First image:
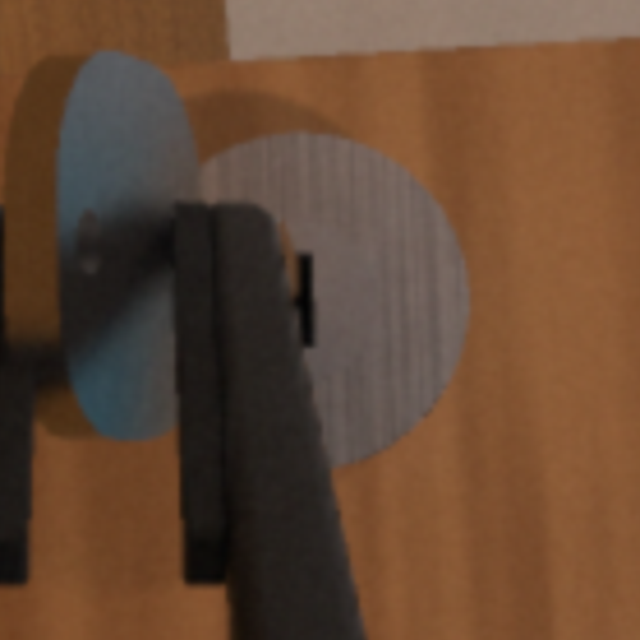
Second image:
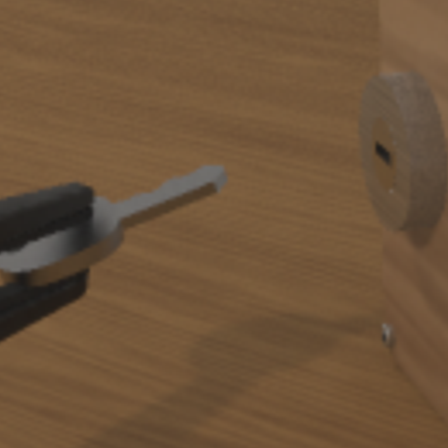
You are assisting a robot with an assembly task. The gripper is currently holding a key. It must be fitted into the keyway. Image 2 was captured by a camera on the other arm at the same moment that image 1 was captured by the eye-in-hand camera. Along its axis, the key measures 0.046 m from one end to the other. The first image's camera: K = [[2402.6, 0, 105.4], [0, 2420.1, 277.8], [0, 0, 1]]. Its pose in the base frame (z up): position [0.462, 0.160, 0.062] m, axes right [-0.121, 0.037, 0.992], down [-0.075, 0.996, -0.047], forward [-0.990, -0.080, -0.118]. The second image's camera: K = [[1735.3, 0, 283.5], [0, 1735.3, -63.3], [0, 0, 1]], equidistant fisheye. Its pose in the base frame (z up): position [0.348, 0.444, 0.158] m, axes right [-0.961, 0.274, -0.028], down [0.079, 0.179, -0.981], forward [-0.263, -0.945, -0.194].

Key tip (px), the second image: (224, 173)
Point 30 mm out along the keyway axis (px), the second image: (231, 171)
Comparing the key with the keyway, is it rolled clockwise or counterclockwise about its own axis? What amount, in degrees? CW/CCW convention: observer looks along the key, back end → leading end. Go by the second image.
2° clockwise
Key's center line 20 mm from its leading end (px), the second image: (125, 213)
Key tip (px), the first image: (281, 273)
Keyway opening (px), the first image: (299, 300)
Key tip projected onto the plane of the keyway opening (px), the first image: (298, 301)
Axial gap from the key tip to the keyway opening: 31.3 mm
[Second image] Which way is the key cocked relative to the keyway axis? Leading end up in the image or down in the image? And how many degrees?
16° up
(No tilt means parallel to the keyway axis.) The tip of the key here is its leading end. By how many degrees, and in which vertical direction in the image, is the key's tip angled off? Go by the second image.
16° up
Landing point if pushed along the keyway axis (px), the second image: (383, 154)
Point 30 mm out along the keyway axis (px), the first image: (283, 275)
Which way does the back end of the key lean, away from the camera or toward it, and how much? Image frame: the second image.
Away from the camera, 5 degrees.
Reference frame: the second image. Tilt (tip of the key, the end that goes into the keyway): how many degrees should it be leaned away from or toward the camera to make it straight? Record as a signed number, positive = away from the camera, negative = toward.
5°
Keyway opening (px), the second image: (383, 153)
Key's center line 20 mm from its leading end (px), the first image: (187, 260)
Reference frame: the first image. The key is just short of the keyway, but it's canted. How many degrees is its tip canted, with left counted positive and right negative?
-16°
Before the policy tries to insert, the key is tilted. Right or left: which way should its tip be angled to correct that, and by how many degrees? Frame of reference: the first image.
Left, 16 degrees
